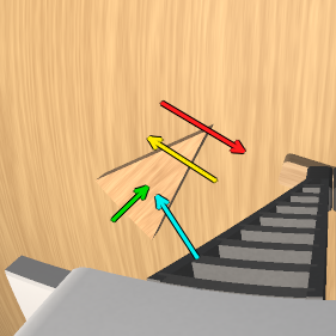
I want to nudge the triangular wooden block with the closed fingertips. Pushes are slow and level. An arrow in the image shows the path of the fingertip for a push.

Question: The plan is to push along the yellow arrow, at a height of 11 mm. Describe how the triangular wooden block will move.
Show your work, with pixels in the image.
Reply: The push goes from (214, 180) to (150, 138).
In the image, it goes mostly left.
The center of mass is at (151, 183).
The push's line passes above the center of mass.
Pushing left, above the center of mass, turns it counterclockwise.
Answer: It slides, and turns counterclockwise by about 40° (seen from above).
